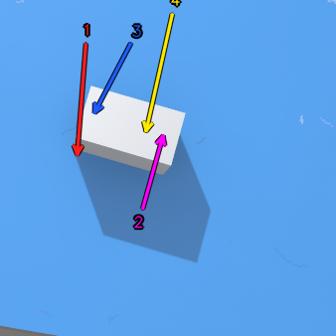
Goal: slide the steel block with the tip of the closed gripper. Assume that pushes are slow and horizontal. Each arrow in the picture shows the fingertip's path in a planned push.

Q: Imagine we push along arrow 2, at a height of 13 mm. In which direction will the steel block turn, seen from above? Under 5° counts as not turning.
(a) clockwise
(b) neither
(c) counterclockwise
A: c
